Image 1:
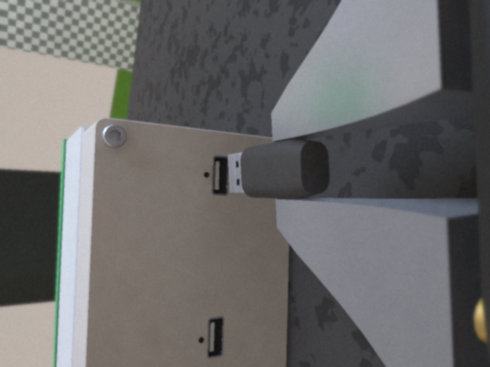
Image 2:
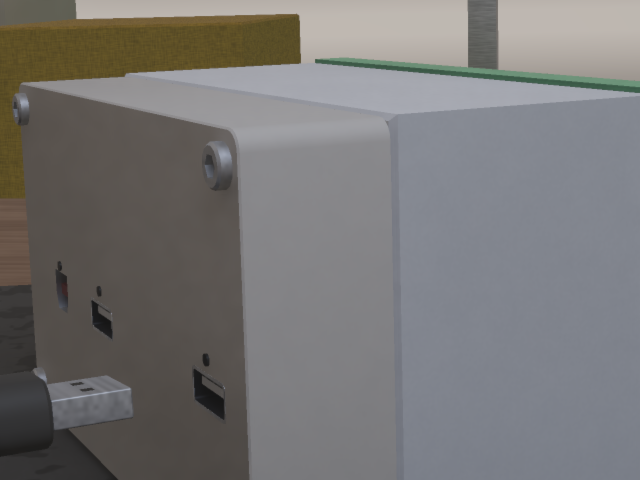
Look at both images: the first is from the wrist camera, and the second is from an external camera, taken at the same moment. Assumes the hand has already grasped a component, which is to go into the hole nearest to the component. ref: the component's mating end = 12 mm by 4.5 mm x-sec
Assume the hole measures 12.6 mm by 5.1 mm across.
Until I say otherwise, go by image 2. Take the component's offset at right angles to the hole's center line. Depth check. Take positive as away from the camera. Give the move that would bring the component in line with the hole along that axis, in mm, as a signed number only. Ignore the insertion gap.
+0.7
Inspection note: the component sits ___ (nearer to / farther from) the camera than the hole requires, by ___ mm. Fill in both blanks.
Nearer to, 0.7 mm
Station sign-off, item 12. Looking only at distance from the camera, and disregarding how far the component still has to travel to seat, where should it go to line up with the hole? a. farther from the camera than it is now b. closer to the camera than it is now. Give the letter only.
a
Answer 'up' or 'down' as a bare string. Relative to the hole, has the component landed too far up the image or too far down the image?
up
